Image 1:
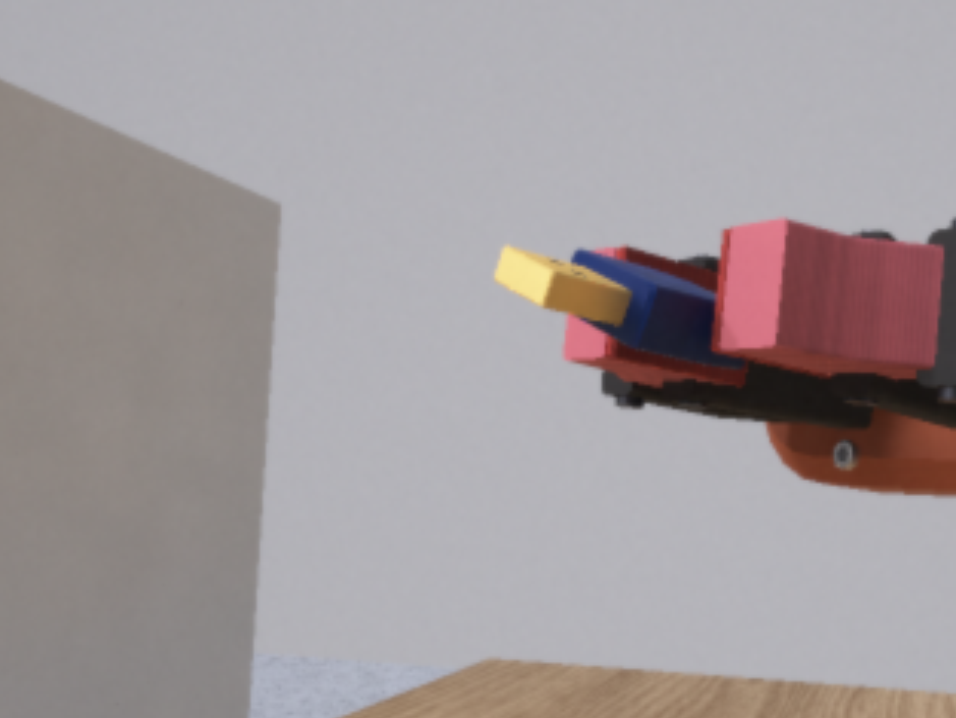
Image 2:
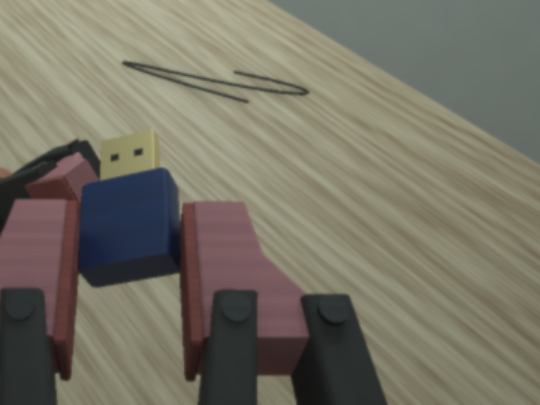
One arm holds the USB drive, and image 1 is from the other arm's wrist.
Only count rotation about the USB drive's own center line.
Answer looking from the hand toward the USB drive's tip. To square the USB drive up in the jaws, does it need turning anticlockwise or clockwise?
clockwise
